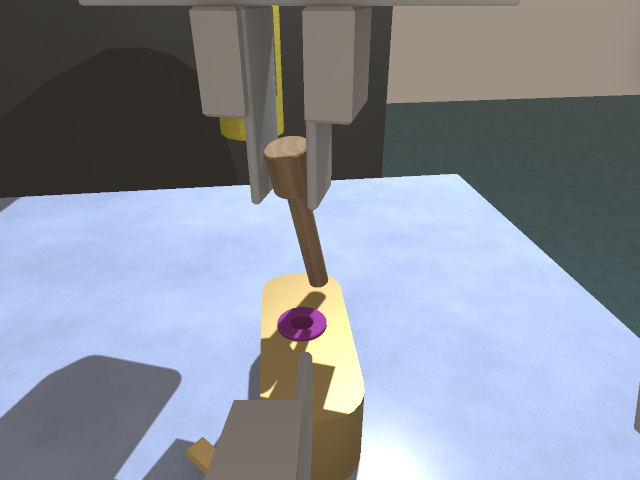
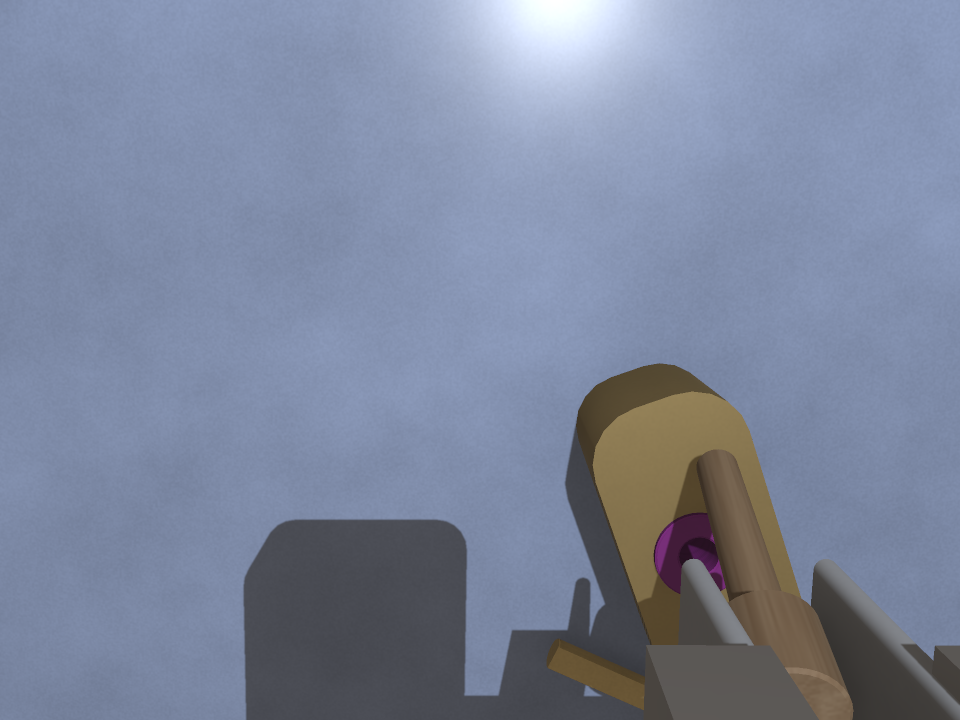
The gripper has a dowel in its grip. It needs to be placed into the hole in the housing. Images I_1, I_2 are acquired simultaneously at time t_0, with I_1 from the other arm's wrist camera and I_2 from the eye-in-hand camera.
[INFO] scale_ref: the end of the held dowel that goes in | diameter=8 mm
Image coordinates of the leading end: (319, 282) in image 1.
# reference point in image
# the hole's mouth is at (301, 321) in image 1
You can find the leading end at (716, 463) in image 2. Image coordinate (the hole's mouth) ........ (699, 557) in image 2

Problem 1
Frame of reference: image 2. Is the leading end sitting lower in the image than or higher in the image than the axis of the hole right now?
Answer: Higher
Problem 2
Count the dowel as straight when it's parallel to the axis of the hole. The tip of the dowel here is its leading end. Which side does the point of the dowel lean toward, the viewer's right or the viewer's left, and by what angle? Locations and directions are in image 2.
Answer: The viewer's right, 6°
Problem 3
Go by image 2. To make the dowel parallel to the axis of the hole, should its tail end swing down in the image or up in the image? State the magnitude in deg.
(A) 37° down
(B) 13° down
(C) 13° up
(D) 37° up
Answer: C
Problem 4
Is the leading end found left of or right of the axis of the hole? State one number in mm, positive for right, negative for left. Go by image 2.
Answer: 1
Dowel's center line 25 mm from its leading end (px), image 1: (308, 236)
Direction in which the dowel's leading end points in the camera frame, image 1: [0.17, 0.75, 0.64]
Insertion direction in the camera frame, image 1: [0.01, 0.87, 0.49]
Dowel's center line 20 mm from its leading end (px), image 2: (733, 521)
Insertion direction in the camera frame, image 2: [0.01, -0.18, 0.98]
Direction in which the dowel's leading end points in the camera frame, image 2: [0.12, -0.39, 0.91]
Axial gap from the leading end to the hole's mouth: 3 mm
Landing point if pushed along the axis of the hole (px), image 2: (711, 458)
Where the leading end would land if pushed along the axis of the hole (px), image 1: (319, 289)
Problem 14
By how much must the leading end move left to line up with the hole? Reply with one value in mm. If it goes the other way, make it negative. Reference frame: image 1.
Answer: 7
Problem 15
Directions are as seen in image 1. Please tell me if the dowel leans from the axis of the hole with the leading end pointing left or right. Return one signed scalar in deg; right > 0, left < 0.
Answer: 10
